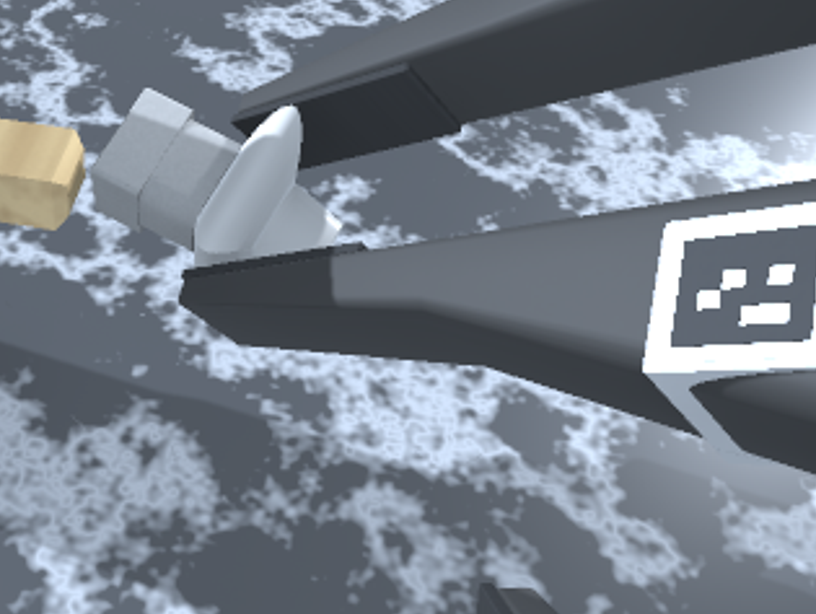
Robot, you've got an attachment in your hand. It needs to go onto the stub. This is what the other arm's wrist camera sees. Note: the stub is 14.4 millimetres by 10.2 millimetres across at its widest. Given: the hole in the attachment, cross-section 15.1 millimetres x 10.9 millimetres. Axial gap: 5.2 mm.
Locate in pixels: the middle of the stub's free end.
(76, 181)
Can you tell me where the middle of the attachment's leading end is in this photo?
(120, 149)
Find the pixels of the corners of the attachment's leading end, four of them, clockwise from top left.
(147, 84), (149, 131), (95, 212), (88, 170)
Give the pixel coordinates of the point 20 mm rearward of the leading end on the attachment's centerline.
(221, 201)
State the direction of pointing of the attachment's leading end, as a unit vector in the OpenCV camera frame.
[-0.86, -0.47, 0.18]
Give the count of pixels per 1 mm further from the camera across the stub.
1.4
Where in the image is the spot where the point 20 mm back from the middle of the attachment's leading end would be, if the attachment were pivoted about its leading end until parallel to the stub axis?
(235, 166)
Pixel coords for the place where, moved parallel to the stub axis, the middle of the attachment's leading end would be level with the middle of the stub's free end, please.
(91, 145)
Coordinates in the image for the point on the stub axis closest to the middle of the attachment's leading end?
(106, 186)
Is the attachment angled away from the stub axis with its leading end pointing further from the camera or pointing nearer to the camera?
Further
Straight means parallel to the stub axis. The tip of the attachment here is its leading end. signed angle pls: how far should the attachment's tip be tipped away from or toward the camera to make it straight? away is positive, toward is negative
-7°
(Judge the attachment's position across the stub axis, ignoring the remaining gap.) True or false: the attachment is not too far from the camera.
False
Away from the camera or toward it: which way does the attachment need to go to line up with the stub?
toward
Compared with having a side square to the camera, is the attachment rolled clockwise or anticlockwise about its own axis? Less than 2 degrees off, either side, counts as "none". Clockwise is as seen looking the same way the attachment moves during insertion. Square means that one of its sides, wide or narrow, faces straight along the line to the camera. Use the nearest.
Clockwise
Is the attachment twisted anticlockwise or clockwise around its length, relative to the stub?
Anticlockwise
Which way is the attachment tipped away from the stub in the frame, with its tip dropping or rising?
rising
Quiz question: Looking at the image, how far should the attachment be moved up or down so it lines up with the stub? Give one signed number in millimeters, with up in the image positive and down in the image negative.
-6 mm
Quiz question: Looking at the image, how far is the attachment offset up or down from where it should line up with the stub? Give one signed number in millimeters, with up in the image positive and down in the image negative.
+6 mm
